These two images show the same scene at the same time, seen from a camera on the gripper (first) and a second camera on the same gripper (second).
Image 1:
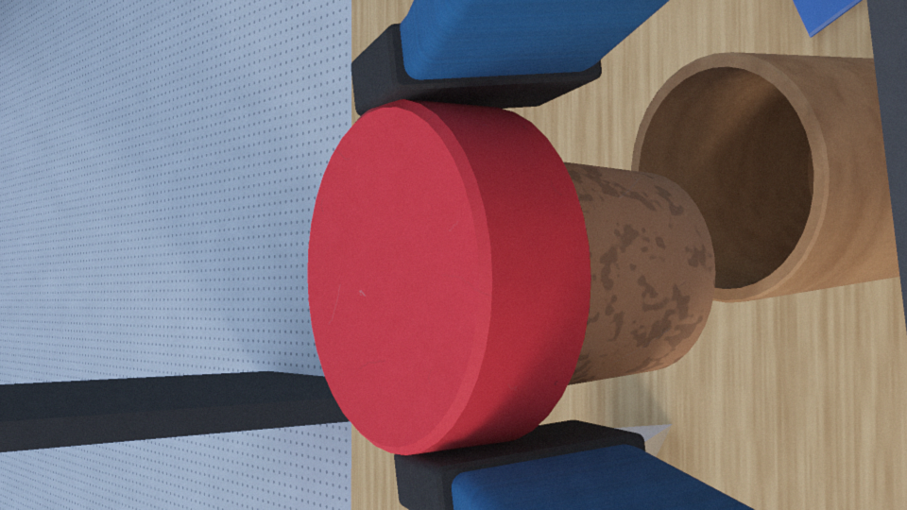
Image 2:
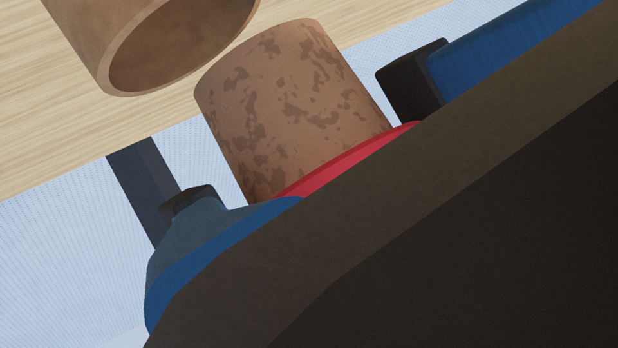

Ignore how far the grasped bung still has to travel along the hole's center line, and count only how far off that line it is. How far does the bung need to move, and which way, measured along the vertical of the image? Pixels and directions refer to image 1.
12.0 mm toward the top

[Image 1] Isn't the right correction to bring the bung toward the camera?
Yes

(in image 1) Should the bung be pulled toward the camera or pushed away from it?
pulled

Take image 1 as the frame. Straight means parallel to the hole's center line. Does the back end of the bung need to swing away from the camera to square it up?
No

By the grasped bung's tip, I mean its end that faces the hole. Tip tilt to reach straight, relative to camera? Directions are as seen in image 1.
2° away from the camera.

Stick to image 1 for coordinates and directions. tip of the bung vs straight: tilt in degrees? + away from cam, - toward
-2°

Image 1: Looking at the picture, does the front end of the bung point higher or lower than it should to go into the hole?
lower

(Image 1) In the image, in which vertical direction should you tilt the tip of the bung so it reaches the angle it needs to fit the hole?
Up

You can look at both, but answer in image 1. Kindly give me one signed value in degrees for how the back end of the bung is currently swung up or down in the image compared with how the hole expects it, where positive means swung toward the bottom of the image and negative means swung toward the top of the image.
-4°
